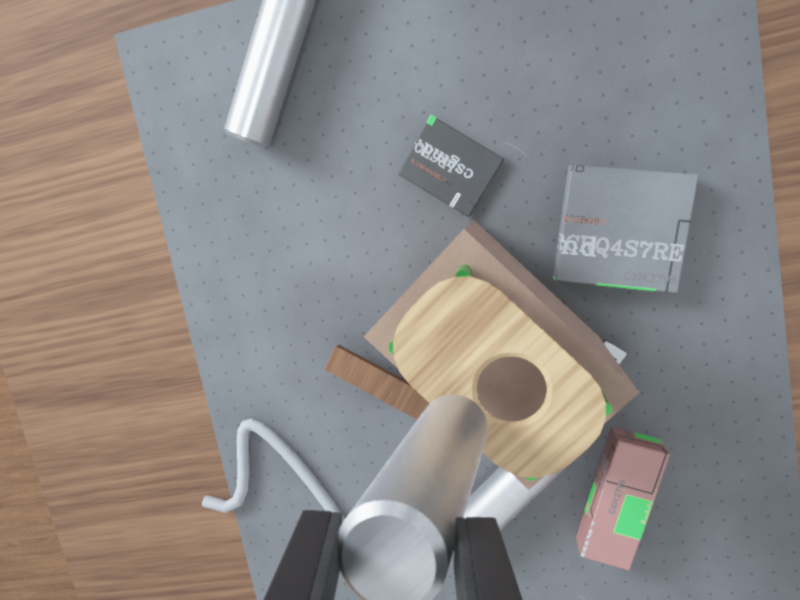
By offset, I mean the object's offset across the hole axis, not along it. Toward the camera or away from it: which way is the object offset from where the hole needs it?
Away
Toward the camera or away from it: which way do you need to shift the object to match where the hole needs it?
Toward
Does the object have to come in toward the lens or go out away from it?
in
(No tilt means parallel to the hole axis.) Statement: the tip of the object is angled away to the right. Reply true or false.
true
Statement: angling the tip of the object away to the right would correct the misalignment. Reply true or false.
false
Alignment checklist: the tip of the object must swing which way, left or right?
left
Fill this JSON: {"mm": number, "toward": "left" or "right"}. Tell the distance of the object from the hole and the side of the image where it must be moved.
{"mm": 17.9, "toward": "right"}
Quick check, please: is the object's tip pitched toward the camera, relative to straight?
No
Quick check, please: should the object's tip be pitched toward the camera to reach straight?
Yes
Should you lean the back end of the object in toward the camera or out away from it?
away
